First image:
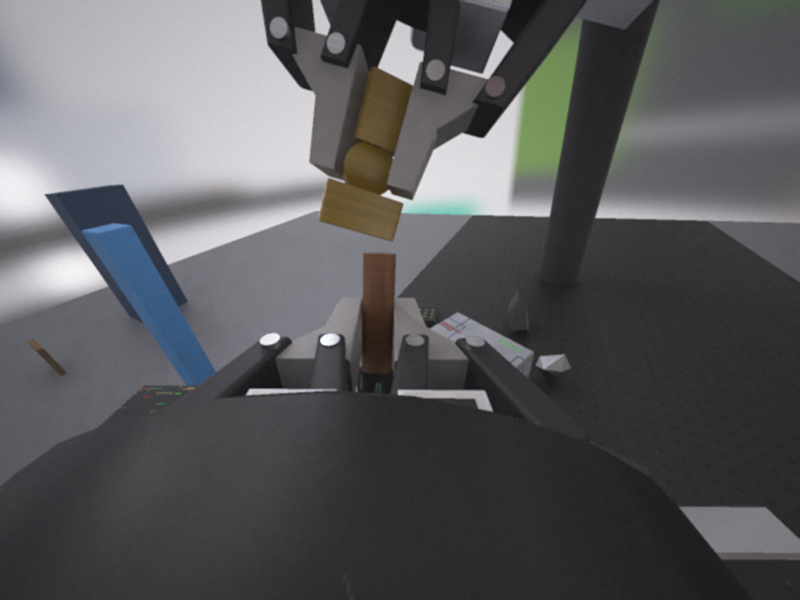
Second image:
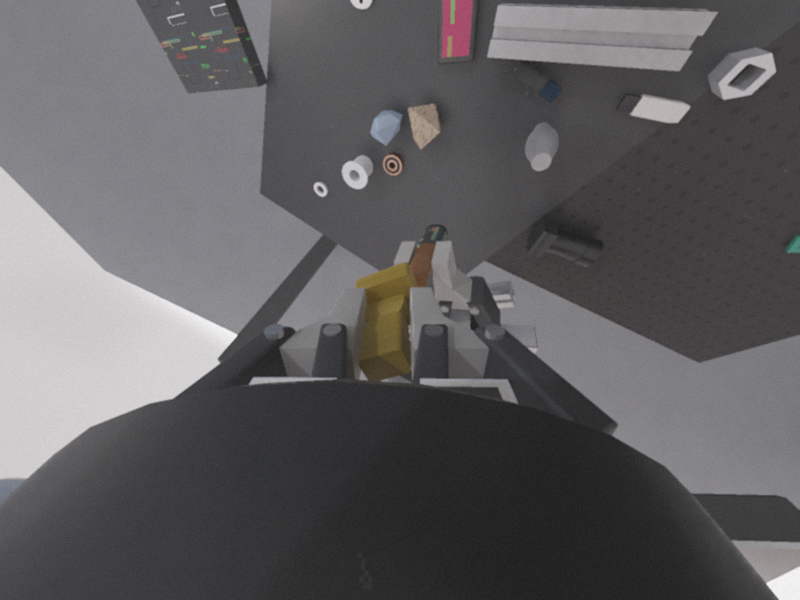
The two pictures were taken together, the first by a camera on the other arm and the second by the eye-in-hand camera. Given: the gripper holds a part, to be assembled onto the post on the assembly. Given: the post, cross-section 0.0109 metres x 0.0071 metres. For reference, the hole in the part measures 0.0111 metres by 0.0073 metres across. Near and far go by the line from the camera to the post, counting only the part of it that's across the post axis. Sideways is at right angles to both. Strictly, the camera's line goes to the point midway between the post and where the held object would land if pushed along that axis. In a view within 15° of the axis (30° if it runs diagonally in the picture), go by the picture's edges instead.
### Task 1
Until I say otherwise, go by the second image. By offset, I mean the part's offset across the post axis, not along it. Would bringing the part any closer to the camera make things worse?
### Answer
No
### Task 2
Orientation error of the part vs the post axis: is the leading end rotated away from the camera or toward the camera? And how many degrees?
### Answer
6° away
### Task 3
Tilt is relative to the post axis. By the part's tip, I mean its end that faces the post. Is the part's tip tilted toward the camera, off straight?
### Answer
No.
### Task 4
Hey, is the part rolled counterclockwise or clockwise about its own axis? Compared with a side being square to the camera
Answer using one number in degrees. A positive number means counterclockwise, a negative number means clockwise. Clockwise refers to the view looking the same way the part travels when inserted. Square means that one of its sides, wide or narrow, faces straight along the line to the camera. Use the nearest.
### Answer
26
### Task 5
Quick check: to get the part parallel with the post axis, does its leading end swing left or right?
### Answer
right
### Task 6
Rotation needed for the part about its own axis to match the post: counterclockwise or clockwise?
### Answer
clockwise
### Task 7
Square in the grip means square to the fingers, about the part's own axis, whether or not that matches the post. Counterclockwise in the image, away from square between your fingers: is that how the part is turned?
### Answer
Yes
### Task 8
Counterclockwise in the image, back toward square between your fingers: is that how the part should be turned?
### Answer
No
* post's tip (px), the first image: x=379, y=253
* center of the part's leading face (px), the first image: x=353, y=229
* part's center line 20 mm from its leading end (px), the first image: x=369, y=165
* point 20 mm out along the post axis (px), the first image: x=381, y=188
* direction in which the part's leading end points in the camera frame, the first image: [-0.28, 0.94, 0.21]
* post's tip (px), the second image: x=413, y=284
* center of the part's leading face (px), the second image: x=390, y=289
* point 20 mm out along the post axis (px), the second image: x=402, y=309
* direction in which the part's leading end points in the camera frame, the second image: [0.03, -0.49, 0.87]
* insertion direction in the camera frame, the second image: [0.27, -0.49, 0.83]
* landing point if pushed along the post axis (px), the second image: x=394, y=281
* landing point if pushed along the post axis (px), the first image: x=353, y=252
